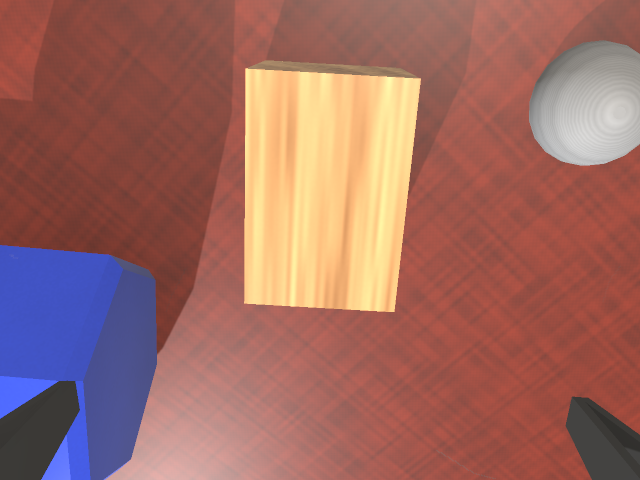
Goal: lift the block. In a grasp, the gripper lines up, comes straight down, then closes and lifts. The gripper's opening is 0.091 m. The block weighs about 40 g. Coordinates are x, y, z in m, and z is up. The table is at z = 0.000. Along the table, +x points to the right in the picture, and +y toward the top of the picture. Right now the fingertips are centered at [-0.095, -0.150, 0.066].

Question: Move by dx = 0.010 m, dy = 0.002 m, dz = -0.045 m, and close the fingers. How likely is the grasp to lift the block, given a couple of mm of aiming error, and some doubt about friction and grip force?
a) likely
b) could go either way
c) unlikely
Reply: b
